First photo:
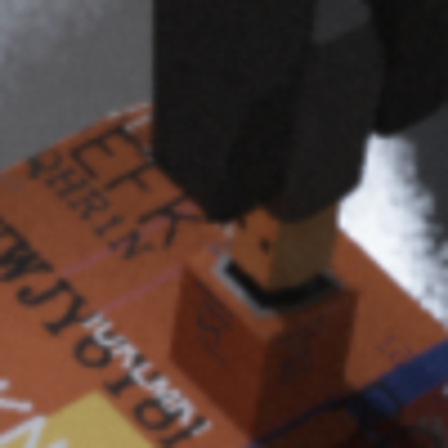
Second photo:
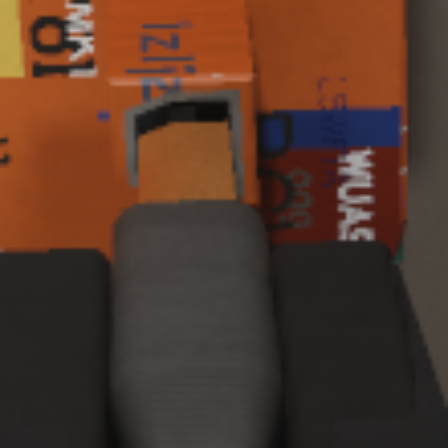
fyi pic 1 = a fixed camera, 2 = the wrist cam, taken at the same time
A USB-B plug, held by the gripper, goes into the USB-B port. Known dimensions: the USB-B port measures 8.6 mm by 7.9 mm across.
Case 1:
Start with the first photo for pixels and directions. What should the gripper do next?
It's lined up and straight, so guide it straight in.
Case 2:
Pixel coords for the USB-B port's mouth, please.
(272, 273)
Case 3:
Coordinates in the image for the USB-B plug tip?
(275, 257)
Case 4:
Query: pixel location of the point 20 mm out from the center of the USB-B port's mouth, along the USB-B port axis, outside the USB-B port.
(298, 133)
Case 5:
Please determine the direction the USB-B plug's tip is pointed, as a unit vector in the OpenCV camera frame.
[-0.19, 0.60, 0.78]
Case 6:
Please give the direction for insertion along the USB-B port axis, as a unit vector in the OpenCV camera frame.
[-0.19, 0.60, 0.78]
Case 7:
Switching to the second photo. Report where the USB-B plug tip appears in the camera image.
(184, 163)
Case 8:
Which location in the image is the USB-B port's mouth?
(184, 145)
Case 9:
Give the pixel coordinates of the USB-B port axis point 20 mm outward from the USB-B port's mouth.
(192, 312)
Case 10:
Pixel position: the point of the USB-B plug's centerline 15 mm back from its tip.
(191, 287)
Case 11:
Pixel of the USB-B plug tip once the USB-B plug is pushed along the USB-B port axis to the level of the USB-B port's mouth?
(183, 145)
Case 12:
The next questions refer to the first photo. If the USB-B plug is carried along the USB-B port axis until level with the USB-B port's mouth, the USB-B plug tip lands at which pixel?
(272, 273)
